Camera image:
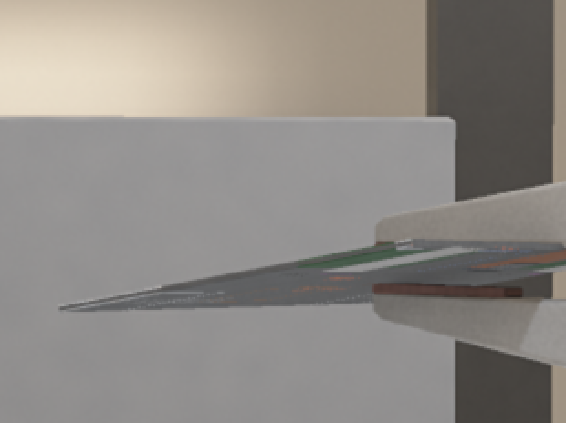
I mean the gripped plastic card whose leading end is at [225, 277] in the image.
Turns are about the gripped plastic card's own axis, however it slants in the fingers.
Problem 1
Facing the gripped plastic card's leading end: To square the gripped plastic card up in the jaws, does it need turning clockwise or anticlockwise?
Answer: clockwise
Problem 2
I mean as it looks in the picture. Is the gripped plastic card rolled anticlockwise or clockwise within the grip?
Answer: anticlockwise
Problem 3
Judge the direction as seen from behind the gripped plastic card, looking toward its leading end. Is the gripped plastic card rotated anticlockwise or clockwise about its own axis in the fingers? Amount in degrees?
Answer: clockwise, 10.7 degrees
